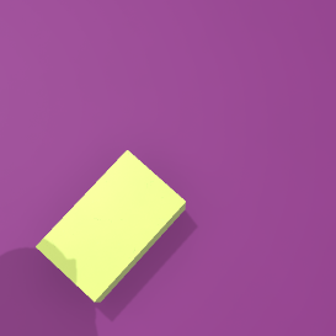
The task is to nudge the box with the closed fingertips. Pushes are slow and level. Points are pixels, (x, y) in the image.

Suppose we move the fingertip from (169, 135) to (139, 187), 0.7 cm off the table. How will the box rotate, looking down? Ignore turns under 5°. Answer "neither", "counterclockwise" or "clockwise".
neither

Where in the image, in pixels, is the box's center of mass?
(113, 227)
